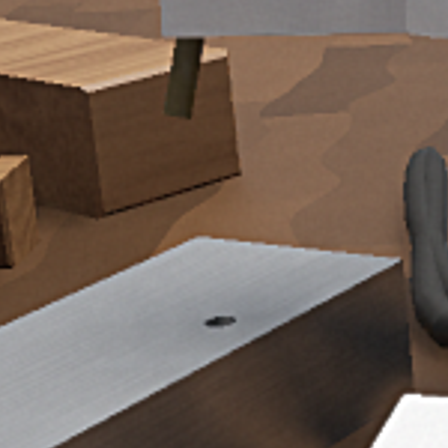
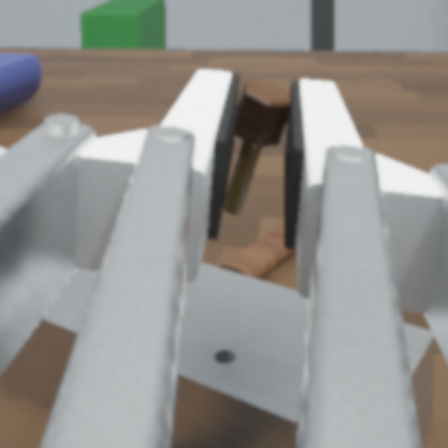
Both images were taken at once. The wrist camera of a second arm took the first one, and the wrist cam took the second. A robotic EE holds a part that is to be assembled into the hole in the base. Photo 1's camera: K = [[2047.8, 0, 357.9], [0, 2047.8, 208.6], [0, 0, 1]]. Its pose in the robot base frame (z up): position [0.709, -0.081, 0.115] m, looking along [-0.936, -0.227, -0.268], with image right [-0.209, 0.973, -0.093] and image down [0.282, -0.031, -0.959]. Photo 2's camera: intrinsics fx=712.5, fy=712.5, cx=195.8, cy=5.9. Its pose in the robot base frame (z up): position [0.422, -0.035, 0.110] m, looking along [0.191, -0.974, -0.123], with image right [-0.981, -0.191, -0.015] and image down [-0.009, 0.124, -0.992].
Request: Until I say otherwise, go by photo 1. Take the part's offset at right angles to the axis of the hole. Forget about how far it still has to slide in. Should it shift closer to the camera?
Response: Yes

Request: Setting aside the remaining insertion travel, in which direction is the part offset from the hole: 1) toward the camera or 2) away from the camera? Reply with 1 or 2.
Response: 2

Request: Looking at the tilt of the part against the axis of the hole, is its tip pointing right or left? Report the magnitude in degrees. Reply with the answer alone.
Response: Left, 16 degrees

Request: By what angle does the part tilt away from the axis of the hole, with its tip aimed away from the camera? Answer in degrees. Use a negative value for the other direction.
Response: -13

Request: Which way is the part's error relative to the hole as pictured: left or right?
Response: Left

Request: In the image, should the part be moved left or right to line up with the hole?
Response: Right
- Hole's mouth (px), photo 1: (220, 321)
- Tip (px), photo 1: (177, 117)
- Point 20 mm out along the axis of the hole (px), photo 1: (204, 187)
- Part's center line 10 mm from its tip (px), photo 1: (188, 46)
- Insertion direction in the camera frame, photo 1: [0.09, 0.96, 0.27]
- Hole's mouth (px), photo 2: (224, 356)
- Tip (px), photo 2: (232, 208)
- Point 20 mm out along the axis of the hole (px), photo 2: (223, 263)
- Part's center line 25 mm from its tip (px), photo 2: (265, 102)
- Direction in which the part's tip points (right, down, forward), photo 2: [-0.23, 0.90, 0.37]
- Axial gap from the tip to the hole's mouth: 30.0 mm
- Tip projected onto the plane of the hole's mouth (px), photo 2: (233, 348)
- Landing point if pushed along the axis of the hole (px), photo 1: (201, 318)

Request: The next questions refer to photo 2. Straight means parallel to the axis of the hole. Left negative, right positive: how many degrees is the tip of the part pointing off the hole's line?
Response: -15°

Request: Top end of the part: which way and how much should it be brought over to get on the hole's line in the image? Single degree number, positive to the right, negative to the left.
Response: -15°
